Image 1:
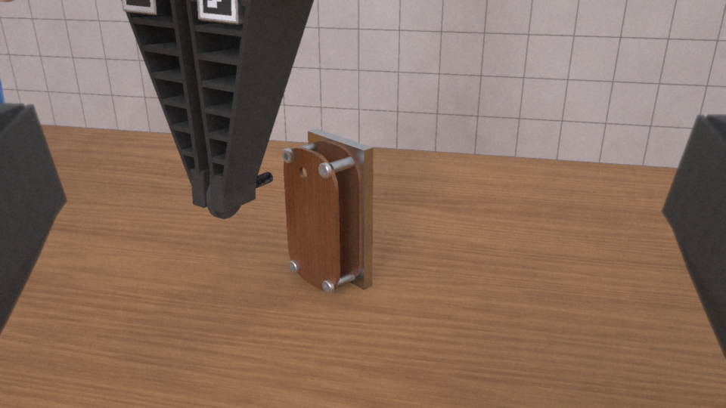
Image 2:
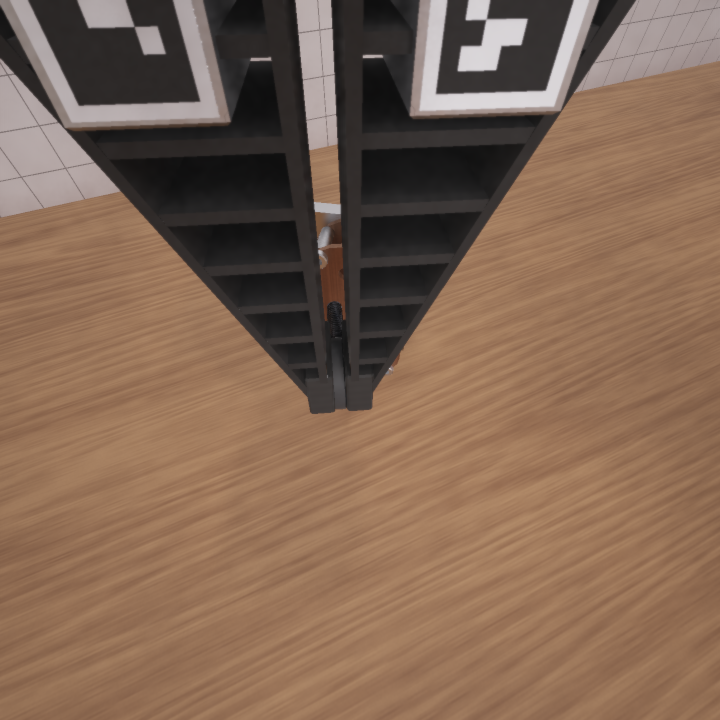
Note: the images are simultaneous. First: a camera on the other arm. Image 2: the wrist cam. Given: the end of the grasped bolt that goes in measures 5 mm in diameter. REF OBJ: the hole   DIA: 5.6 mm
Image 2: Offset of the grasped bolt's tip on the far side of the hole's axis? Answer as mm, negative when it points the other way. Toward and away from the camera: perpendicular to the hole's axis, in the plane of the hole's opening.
-3.2

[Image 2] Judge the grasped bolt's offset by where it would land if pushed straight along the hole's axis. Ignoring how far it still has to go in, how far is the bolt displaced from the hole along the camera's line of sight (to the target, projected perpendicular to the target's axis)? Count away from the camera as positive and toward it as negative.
-3.2 mm

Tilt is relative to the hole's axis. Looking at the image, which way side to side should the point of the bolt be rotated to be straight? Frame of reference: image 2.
Right

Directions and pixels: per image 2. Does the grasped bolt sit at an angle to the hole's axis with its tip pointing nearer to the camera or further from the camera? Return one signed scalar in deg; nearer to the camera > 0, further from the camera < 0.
-8

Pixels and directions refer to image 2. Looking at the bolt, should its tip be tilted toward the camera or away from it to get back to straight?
toward
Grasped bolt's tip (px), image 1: x=268, y=176
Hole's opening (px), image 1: x=302, y=172
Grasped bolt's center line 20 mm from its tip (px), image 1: x=238, y=189
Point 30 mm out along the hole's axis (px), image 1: x=248, y=190
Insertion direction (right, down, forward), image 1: [0.72, -0.29, 0.63]
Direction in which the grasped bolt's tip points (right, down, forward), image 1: [0.51, -0.30, 0.81]
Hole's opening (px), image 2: x=346, y=274
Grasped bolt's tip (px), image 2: x=334, y=306
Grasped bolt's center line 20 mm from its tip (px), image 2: x=337, y=353
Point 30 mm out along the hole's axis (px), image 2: x=326, y=339
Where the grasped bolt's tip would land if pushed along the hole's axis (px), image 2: x=346, y=267
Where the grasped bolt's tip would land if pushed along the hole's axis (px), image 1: x=302, y=166

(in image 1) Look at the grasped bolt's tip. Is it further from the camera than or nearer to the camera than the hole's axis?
Nearer
